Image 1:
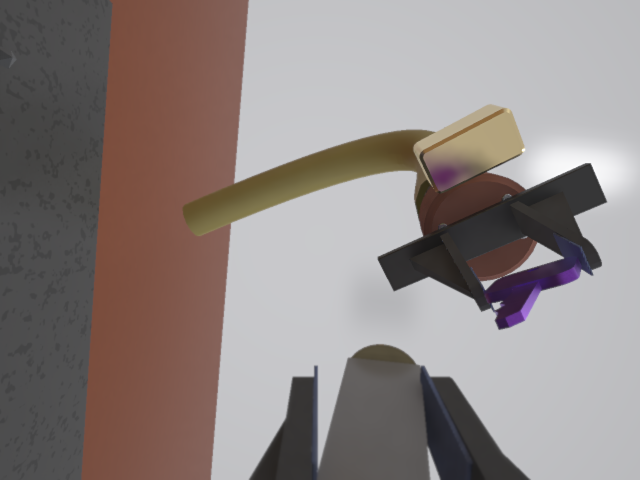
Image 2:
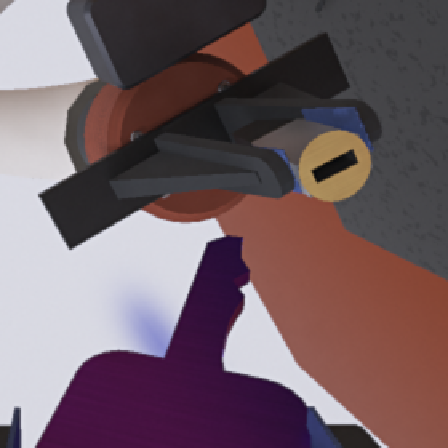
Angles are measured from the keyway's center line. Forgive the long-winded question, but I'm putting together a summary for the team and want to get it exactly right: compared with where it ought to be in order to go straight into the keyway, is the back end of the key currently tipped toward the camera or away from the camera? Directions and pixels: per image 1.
Away
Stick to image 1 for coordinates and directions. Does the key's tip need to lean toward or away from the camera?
It needs to lean away from the camera.
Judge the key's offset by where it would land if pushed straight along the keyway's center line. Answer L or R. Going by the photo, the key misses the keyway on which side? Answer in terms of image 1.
R
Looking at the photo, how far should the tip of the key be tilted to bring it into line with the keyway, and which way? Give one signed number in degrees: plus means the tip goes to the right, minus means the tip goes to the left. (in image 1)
23°
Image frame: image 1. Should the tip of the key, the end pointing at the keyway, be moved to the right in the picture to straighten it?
Yes
